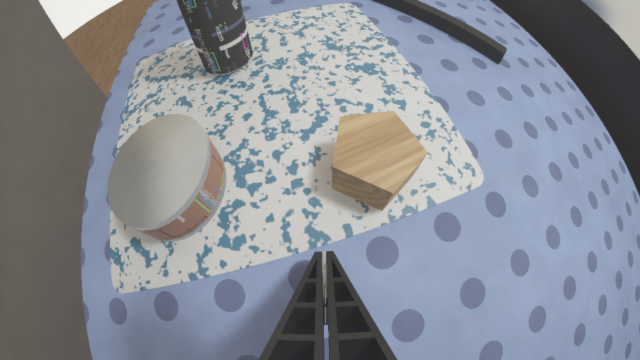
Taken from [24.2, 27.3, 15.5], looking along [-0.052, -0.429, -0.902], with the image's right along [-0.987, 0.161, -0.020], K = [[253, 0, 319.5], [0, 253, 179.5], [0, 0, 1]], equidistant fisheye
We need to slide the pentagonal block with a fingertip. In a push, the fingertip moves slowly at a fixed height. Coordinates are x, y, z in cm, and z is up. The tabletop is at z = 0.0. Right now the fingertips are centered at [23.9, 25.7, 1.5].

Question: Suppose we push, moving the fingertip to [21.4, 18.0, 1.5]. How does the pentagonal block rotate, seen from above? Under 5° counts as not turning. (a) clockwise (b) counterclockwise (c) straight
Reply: a

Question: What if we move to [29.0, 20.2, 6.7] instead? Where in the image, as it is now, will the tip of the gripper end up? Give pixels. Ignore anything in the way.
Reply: [196, 142]

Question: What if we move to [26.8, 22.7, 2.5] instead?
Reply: [263, 214]
